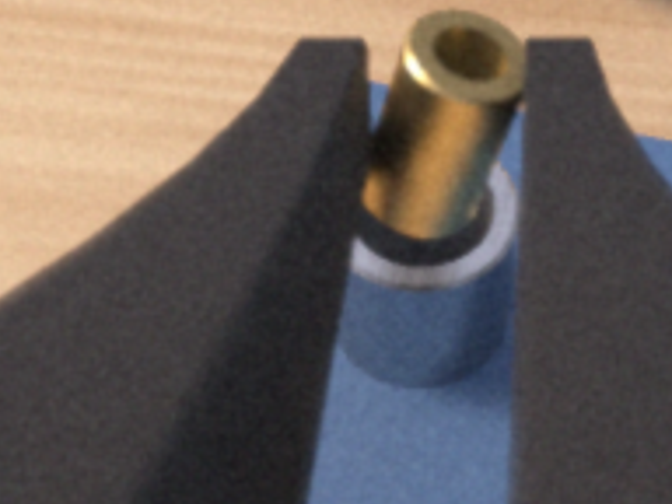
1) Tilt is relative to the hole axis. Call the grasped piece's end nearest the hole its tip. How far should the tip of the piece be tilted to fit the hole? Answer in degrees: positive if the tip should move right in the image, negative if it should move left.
+13°
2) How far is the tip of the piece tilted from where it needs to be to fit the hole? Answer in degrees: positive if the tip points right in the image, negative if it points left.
-13°
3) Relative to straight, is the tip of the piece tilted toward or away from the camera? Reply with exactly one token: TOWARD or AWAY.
TOWARD
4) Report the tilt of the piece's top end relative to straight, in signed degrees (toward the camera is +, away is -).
-4°
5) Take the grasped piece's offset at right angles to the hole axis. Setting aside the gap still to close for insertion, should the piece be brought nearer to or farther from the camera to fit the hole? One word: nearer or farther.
farther
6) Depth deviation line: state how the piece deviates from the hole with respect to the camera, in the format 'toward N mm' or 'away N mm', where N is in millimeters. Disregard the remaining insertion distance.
toward 5.0 mm
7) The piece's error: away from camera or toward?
Toward the camera.
